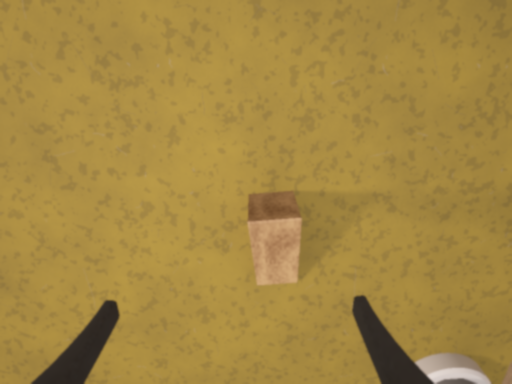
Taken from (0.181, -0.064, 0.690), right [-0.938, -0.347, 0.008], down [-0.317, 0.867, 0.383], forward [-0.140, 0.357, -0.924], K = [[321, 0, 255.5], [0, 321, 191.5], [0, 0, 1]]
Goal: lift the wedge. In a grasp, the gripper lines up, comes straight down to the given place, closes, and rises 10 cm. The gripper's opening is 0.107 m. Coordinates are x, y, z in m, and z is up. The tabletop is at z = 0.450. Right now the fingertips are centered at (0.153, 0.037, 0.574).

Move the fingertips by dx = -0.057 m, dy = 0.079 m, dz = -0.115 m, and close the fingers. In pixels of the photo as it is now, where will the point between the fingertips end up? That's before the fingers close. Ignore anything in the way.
(273, 297)

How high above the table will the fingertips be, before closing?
0.010 m

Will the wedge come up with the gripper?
No.
